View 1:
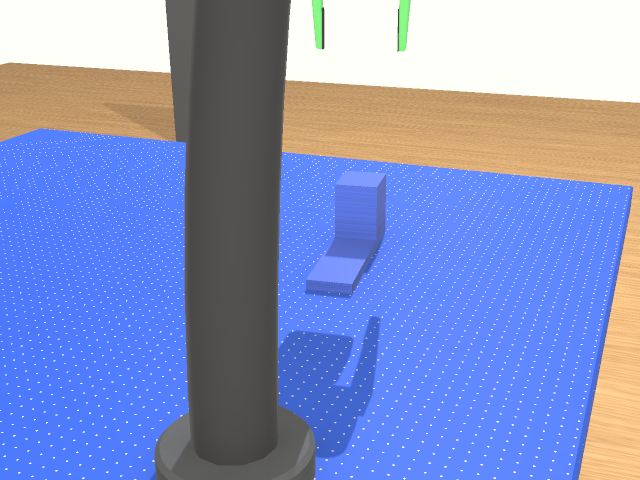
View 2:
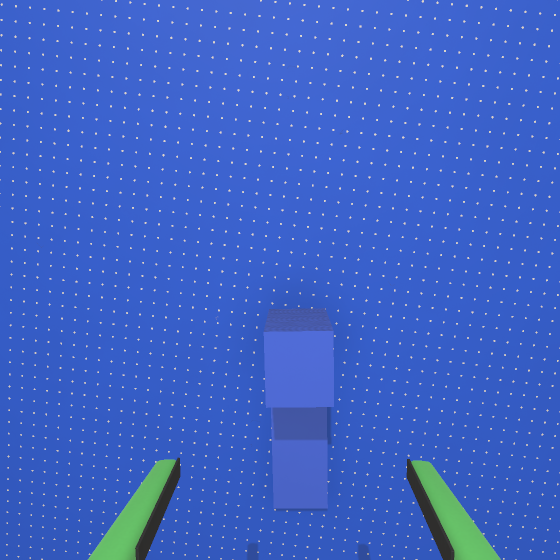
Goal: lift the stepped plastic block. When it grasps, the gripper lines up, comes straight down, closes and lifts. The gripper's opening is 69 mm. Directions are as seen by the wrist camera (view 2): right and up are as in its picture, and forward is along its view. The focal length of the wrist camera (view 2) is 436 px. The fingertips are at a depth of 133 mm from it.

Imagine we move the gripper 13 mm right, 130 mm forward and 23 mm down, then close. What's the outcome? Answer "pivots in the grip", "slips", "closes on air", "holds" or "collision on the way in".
closes on air

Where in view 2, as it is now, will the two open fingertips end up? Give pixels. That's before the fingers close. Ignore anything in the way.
[250, 412] and [364, 413]

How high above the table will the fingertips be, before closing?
54 mm
